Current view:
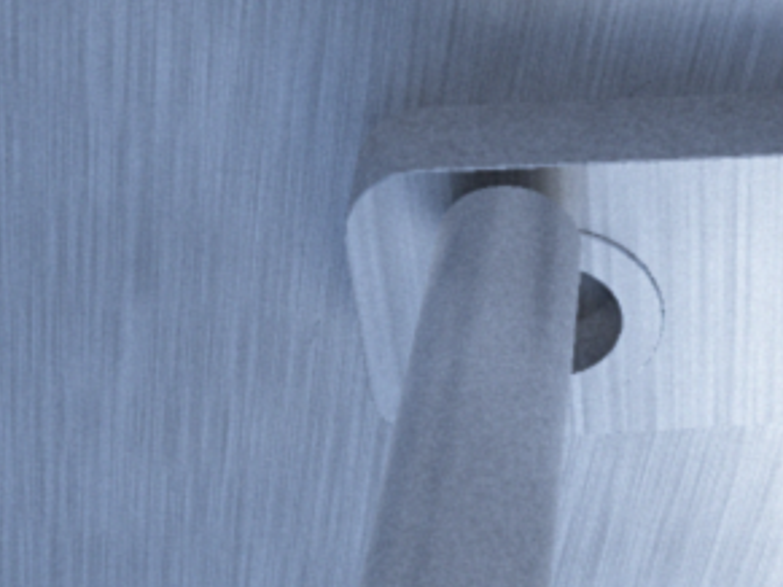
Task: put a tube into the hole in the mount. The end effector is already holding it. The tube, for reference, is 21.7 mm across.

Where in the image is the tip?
(509, 246)
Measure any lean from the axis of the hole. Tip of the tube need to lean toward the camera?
No
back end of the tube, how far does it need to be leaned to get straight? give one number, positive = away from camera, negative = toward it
-2°
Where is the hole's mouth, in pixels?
(552, 322)
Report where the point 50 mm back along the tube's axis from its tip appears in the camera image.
(471, 490)
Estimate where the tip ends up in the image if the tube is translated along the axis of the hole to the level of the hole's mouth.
(510, 224)
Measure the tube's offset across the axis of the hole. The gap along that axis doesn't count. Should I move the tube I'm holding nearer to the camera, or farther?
I should move it farther.
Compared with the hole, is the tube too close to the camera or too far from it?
Too close
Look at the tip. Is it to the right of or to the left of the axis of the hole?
Left
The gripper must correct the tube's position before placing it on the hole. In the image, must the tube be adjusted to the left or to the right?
To the right
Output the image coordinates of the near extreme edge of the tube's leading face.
(509, 186)
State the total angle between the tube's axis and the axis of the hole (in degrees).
4 degrees
